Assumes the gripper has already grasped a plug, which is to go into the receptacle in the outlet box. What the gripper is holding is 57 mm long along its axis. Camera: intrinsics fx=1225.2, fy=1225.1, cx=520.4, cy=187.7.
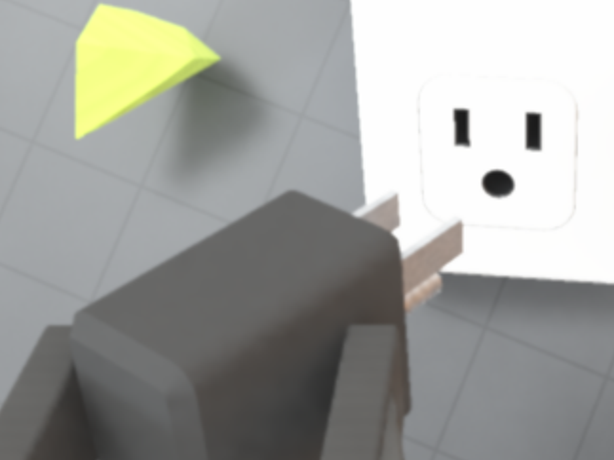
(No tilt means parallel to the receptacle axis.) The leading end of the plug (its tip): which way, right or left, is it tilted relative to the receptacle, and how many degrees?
Right, 28°

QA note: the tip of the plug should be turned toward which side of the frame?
Left

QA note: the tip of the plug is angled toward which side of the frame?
Right

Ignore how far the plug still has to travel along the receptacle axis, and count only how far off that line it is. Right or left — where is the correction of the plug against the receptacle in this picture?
Right

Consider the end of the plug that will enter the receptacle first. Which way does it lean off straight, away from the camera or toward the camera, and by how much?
Toward the camera, 10°

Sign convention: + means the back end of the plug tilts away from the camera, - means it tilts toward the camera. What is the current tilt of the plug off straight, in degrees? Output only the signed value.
+10

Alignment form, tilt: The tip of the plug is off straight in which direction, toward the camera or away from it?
The tip is off straight by 10° toward the camera.
